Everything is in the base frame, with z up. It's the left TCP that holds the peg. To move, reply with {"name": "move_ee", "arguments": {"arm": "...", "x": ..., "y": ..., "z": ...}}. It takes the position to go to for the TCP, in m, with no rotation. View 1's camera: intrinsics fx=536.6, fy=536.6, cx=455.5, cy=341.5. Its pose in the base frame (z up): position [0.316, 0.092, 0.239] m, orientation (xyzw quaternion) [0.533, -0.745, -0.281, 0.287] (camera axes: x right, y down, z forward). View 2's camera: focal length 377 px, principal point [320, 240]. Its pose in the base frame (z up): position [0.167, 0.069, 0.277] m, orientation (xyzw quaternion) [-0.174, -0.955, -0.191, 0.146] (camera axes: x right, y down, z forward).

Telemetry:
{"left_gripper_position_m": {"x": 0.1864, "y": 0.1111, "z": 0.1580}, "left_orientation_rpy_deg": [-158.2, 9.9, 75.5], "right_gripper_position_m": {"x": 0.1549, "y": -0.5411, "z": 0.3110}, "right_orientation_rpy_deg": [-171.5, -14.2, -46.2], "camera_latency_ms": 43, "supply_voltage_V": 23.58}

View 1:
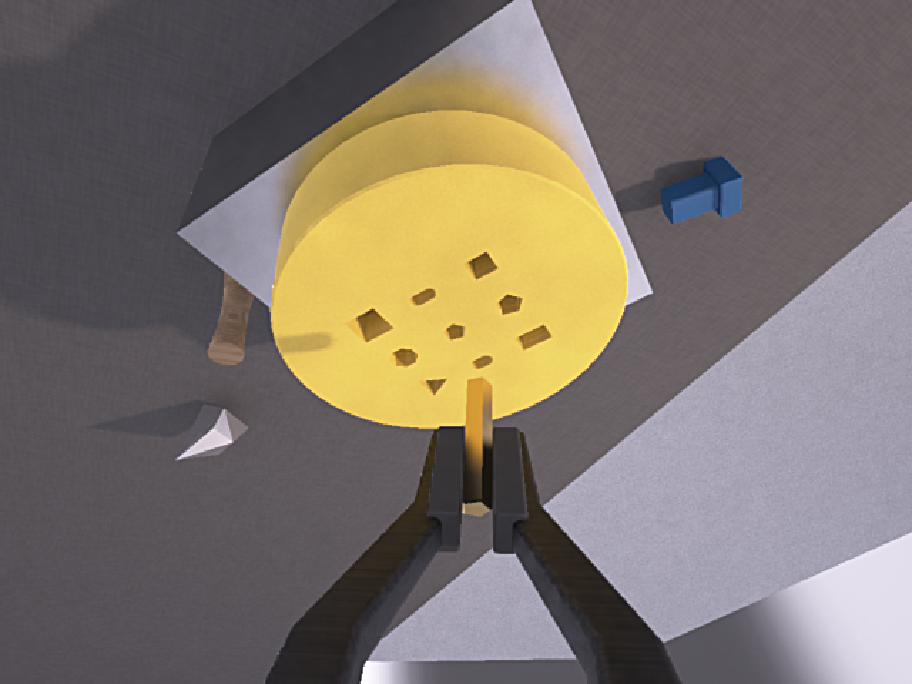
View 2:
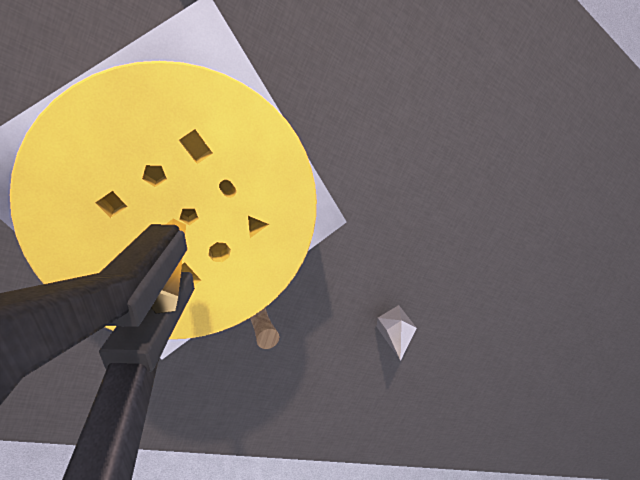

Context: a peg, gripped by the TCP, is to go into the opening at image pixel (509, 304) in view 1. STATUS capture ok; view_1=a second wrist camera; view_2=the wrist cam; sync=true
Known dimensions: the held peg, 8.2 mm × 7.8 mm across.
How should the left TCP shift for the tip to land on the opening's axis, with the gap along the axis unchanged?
{"name": "move_ee", "arguments": {"arm": "left", "x": 0.1878, "y": 0.0949, "z": 0.1580}}

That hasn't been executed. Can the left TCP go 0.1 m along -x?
{"name": "move_ee", "arguments": {"arm": "left", "x": 0.0864, "y": 0.1111, "z": 0.1580}}
